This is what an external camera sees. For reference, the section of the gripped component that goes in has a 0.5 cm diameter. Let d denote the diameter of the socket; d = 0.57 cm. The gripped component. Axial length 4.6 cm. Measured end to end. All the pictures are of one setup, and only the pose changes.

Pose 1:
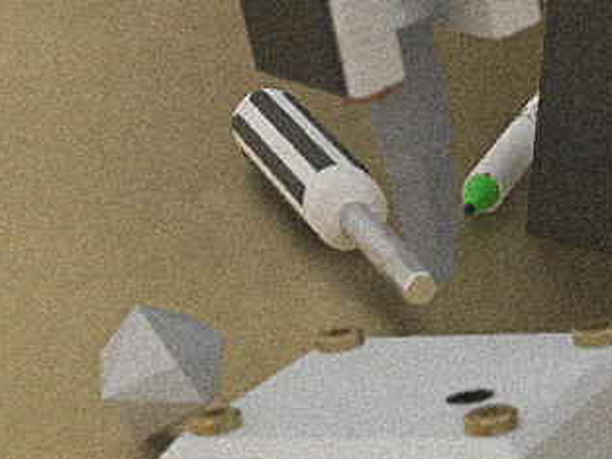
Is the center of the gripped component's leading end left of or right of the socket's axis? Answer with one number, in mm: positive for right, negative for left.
-1
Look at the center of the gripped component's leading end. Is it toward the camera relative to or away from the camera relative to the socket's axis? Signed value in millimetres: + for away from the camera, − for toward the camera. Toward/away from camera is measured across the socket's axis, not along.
7
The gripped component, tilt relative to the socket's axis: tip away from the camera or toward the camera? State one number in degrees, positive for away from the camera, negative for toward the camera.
9
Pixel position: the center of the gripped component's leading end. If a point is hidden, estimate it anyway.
(443, 276)
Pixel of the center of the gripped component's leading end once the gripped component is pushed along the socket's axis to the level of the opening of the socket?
(459, 382)
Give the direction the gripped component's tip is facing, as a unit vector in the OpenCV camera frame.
[0.22, 0.84, 0.49]

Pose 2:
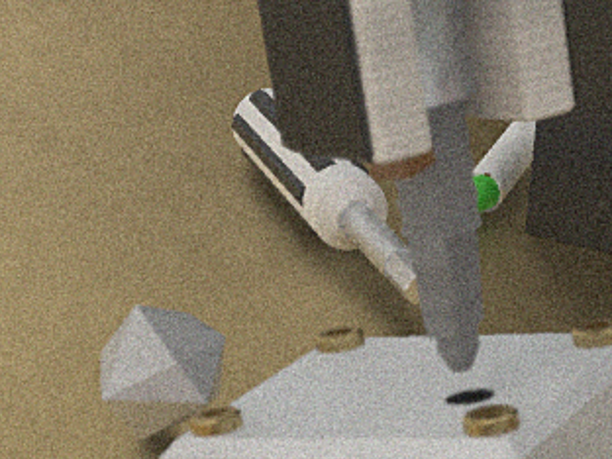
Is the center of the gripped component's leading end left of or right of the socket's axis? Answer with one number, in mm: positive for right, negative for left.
-1
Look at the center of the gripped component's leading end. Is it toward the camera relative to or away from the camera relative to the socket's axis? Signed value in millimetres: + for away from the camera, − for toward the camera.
-1
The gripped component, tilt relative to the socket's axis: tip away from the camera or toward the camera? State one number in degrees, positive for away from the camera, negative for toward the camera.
3
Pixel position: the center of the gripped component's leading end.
(461, 368)
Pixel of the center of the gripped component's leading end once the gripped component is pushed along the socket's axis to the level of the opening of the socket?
(466, 401)
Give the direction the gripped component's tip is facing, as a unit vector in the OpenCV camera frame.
[0.16, 0.90, 0.40]

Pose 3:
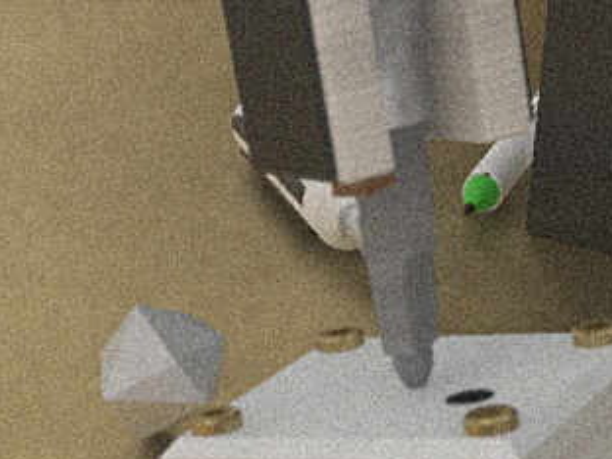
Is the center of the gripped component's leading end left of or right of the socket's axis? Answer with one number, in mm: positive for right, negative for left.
-6
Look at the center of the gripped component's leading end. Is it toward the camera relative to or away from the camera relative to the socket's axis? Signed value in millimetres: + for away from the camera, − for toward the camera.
6
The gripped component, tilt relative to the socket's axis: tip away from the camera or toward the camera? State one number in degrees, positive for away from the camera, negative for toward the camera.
1
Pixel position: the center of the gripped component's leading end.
(416, 386)
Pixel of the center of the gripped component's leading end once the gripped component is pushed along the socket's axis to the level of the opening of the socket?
(417, 392)
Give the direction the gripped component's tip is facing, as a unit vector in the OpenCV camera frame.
[0.13, 0.92, 0.37]

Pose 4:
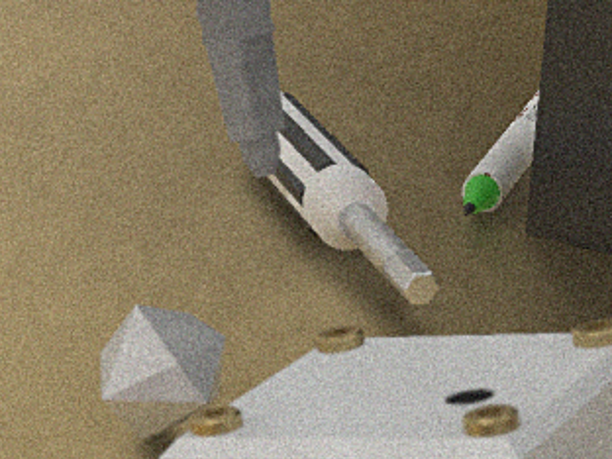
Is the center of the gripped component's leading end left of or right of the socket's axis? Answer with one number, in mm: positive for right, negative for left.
-20
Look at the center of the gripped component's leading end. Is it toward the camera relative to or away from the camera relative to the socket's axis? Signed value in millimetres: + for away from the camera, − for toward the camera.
25
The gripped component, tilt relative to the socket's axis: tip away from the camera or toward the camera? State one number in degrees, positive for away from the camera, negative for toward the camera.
-2
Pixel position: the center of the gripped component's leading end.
(265, 174)
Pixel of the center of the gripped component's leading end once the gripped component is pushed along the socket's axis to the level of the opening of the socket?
(299, 369)
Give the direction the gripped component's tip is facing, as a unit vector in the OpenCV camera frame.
[0.19, 0.93, 0.32]

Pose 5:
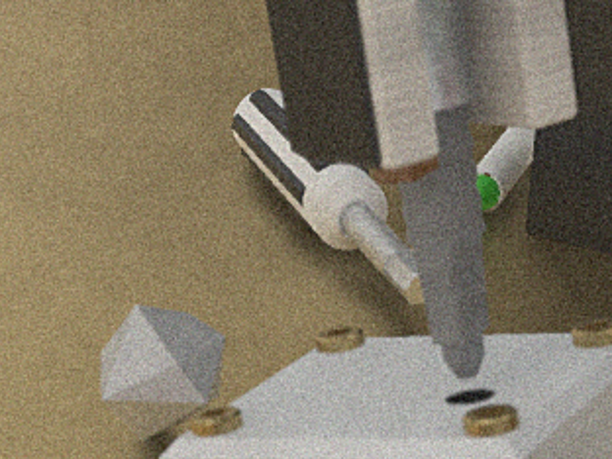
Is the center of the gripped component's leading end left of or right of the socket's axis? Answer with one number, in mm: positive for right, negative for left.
0
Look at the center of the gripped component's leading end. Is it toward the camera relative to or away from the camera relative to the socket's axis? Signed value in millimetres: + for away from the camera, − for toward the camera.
0
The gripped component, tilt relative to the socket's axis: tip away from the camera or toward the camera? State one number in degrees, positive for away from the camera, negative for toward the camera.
0
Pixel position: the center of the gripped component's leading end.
(467, 376)
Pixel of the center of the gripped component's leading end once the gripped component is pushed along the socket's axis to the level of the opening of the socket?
(470, 397)
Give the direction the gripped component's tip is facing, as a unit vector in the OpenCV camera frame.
[0.17, 0.92, 0.35]

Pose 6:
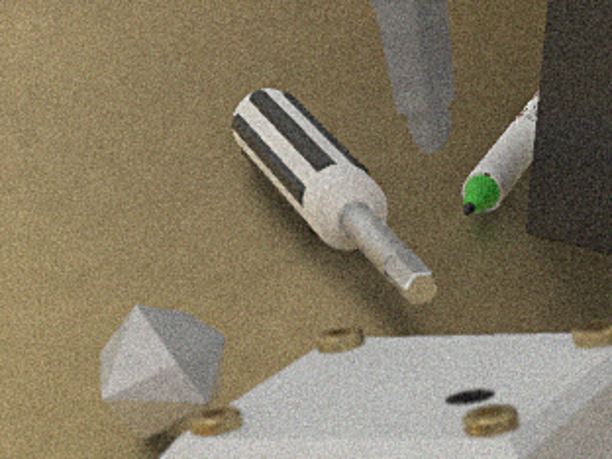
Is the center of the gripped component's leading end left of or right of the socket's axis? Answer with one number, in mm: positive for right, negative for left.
0
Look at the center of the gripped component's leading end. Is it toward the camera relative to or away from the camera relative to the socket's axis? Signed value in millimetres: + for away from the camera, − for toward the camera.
0
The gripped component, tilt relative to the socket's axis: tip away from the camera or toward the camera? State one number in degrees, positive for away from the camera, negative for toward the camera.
0
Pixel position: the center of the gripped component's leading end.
(433, 150)
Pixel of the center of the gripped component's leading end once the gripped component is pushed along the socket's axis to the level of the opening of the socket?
(470, 396)
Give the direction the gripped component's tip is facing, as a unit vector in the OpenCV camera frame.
[0.17, 0.92, 0.35]

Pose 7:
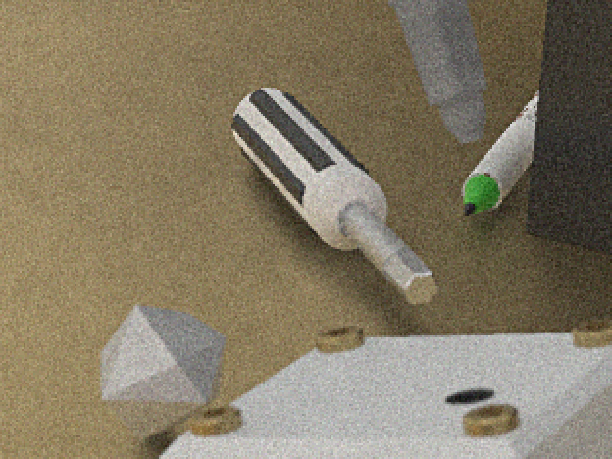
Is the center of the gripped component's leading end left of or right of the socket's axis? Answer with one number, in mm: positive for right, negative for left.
5
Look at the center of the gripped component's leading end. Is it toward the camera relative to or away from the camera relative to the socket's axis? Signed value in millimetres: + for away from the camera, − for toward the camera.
0
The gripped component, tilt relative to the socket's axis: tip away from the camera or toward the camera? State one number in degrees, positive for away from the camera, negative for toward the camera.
-13
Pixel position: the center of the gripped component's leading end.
(472, 140)
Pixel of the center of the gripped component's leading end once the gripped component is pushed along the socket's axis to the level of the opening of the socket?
(507, 390)
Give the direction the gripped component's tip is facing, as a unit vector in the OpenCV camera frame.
[0.30, 0.95, 0.12]

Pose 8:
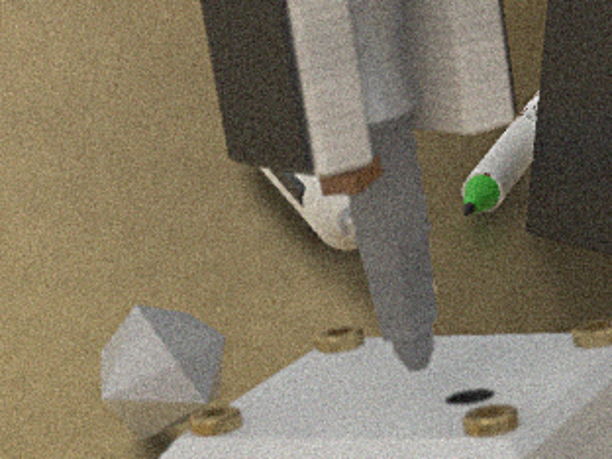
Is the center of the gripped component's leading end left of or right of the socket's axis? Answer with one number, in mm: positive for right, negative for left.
-6
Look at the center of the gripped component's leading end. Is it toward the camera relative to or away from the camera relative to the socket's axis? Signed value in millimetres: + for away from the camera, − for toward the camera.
5
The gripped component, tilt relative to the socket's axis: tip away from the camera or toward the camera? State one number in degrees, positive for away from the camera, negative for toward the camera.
7
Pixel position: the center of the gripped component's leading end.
(417, 367)
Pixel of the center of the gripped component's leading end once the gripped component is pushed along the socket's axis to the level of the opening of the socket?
(421, 391)
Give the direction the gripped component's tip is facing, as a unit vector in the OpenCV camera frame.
[0.20, 0.87, 0.46]
